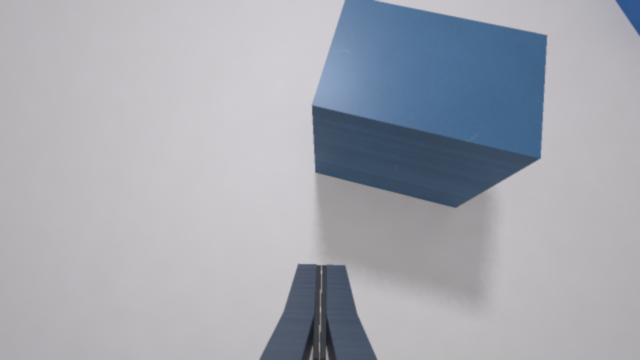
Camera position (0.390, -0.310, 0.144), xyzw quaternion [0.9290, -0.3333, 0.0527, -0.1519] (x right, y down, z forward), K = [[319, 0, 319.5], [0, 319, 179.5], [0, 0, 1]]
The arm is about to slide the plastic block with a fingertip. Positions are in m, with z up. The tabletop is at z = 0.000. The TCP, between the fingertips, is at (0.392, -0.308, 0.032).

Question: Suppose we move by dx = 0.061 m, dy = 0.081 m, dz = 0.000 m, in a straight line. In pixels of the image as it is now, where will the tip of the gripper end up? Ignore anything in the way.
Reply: (312, 34)

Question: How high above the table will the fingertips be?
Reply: 0.032 m

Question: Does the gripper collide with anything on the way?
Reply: Yes.
